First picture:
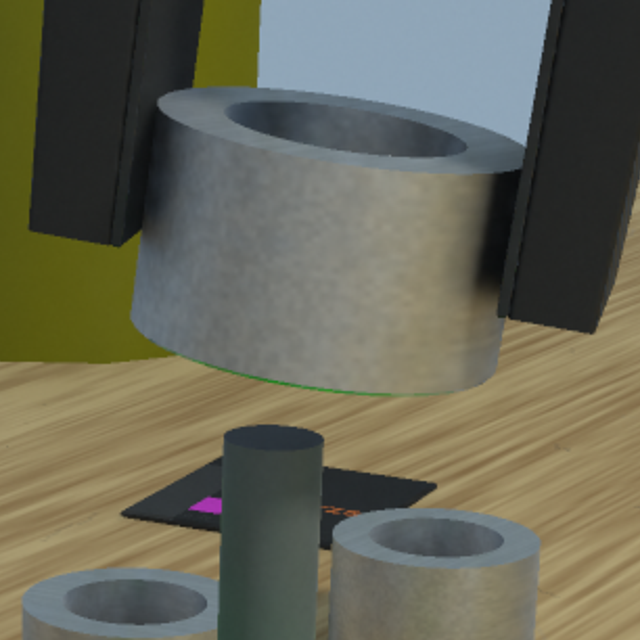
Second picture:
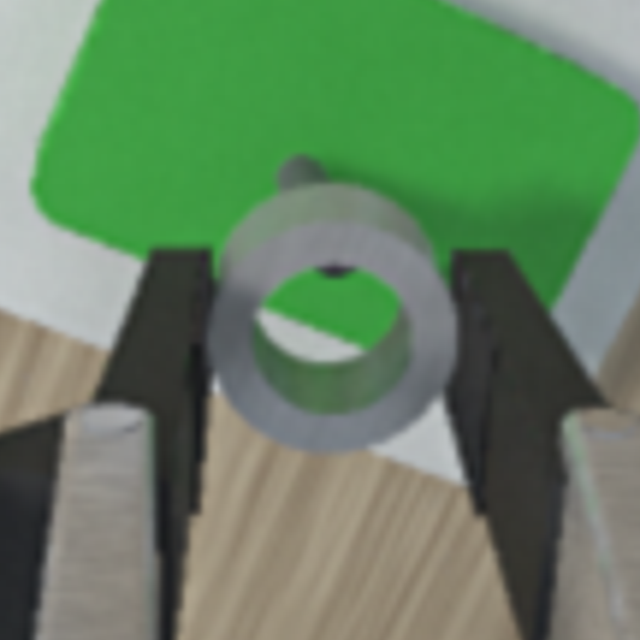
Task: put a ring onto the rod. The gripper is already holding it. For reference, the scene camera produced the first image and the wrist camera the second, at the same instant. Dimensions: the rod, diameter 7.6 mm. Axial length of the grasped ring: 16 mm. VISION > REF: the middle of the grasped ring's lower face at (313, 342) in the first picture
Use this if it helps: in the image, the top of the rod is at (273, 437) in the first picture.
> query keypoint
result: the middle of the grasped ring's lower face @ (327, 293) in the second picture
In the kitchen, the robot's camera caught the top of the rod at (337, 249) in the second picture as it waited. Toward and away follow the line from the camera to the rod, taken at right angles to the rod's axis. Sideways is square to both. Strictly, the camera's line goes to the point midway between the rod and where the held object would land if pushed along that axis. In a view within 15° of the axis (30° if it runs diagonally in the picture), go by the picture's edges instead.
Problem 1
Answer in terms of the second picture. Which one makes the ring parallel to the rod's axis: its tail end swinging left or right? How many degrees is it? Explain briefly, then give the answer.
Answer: Leading end at (327, 293)
10 mm back along its center line: (330, 322)
If it were straight, that would be at (340, 322)
The difference has a component of 8.4 px left
At about 8.67 px/mm, that's 8.4 / 8.67 = 1.0 mm
Its tail end leans asin(1.0 / 10) = 6° that way, so its leading end points right
Answer: right, 6 deg

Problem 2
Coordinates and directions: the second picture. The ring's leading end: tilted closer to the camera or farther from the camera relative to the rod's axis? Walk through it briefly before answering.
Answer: Leading end at (327, 293)
10 mm back along its center line: (330, 322)
If it were straight, that would be at (340, 322)
The difference has a component of 3.8 px closer to the camera
At about 7.99 px/mm, that's 3.8 / 7.99 = 0.5 mm
Its tail end leans asin(0.5 / 10) = 3° that way, so its leading end points farther from the camera
Answer: farther

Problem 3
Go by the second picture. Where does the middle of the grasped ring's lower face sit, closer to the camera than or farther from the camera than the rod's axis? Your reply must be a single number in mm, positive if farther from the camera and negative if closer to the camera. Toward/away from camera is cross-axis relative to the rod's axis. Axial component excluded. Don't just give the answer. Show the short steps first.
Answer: The second picture: leading end at (327, 293), rod at (337, 249)
The first picture: leading end at (313, 342), rod at (273, 437)
Let g be the gap along the axis, d the offset away from the second picture's camera, and s the offset to the right in the second picture
s ≈ -3.4 mm
In the second picture it looks 4.2 mm out along the axis: 0.34 g + 0.94 d + 0.03 s = 4.2
In the first picture it looks 7.2 mm out along the axis: 0.97 g + 0.25 d - 0.07 s = 7.2
Solving: g = 6.6 mm, d = 2.2 mm
Answer: +2.2
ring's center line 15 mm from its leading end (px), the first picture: (343, 144)
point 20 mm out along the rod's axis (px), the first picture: (283, 170)
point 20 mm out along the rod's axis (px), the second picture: (364, 304)
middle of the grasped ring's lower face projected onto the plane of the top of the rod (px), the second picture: (319, 275)
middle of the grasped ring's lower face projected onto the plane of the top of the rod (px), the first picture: (309, 429)

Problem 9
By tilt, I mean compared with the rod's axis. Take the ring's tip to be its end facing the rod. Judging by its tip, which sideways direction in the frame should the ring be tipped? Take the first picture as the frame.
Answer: Right

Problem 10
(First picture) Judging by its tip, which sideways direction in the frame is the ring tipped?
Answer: Left
